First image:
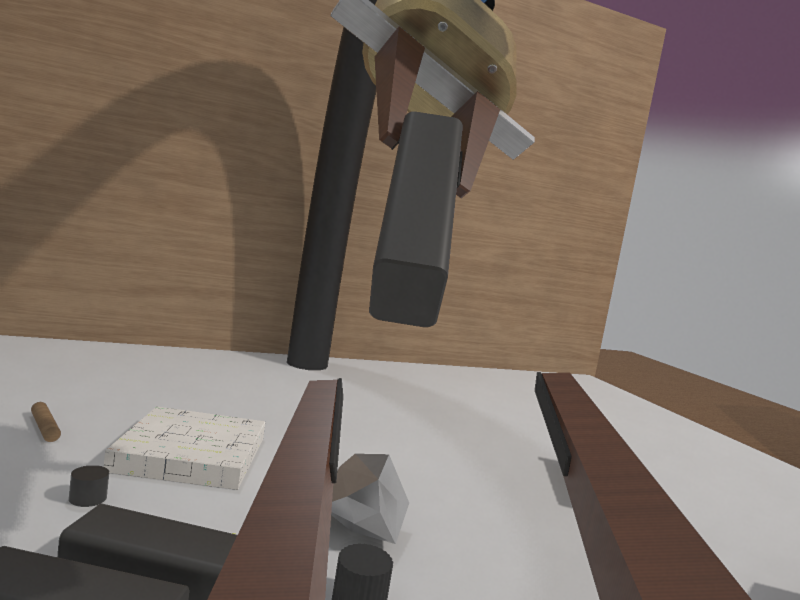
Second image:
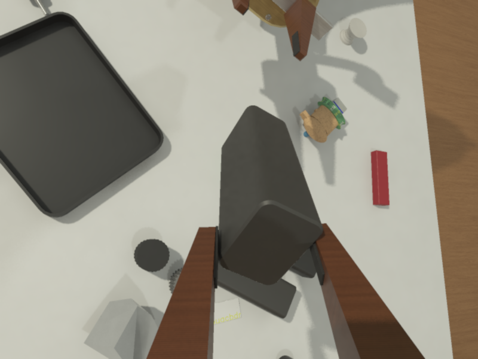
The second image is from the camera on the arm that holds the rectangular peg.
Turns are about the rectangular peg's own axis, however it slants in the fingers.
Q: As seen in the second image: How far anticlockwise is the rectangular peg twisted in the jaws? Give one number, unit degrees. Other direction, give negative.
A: -32

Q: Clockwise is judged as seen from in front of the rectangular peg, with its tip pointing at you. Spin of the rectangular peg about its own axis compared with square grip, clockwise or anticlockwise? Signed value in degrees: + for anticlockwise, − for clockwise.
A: +32

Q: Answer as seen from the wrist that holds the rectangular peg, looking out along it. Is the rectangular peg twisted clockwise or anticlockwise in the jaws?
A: clockwise
